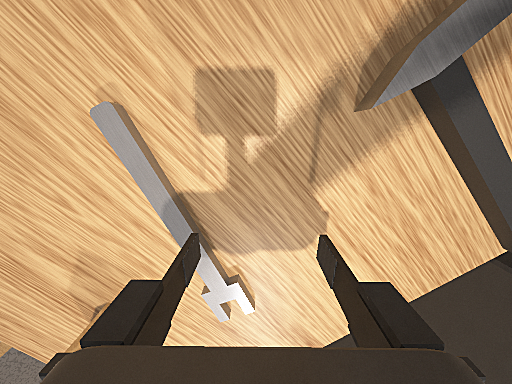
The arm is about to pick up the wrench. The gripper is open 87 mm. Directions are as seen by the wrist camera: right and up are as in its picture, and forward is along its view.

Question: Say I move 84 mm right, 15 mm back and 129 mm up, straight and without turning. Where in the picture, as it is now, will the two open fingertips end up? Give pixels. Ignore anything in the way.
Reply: (321, 54) and (454, 56)

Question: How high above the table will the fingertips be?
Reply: 11 mm

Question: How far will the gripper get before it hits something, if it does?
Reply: About 120 mm
